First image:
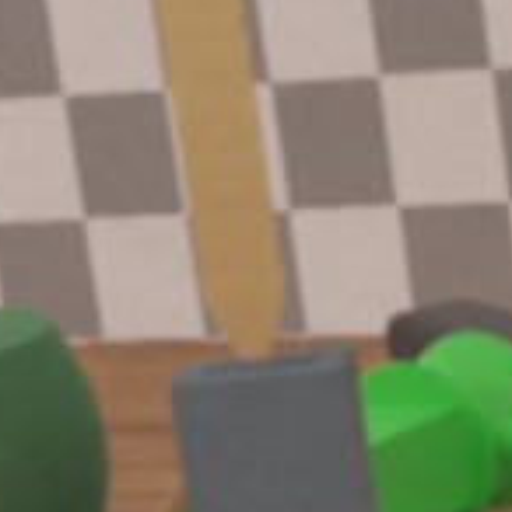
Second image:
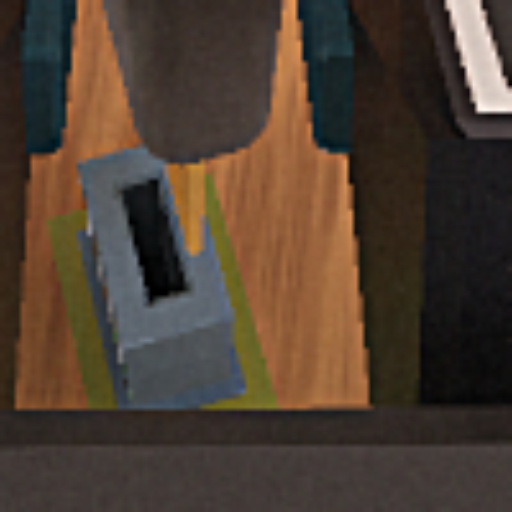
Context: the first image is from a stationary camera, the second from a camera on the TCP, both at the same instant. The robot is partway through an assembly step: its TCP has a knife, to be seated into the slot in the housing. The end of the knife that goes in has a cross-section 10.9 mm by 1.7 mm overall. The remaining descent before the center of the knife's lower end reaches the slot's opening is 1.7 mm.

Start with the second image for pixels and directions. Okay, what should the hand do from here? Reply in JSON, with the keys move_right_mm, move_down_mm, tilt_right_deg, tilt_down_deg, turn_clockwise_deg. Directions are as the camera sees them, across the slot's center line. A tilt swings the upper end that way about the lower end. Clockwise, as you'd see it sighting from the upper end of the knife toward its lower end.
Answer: {"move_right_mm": -4.0, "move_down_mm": 1.0, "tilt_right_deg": 0, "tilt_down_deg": 0, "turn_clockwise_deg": 0}
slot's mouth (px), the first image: (262, 363)
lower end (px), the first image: (254, 357)
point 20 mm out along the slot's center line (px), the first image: (239, 218)
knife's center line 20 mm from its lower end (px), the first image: (231, 210)
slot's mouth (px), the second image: (153, 237)
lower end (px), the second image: (184, 225)
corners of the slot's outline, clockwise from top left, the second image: (119, 187), (157, 176), (188, 288), (148, 300)
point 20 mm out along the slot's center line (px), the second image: (149, 193)
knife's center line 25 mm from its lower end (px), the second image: (183, 168)
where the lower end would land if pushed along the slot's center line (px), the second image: (184, 229)
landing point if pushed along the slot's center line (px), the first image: (256, 370)
